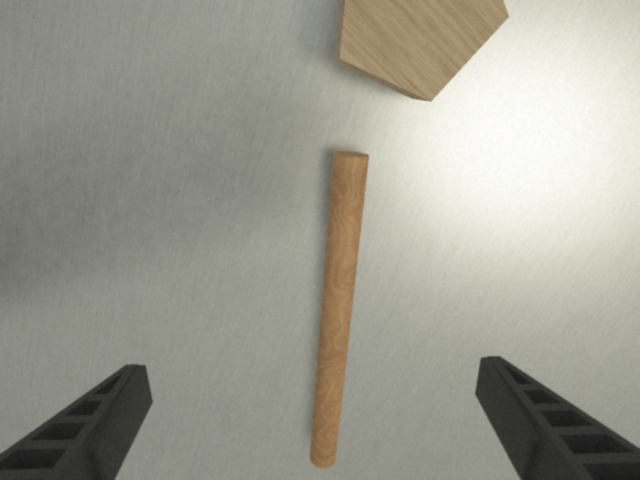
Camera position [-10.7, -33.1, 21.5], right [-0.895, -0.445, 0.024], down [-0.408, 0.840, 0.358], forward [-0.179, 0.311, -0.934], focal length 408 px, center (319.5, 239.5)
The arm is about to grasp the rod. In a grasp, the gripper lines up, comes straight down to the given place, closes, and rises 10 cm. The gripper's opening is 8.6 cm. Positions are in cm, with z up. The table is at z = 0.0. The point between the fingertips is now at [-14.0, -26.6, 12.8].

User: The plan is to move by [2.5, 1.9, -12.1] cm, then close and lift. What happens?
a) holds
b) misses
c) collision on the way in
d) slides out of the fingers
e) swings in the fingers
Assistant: c
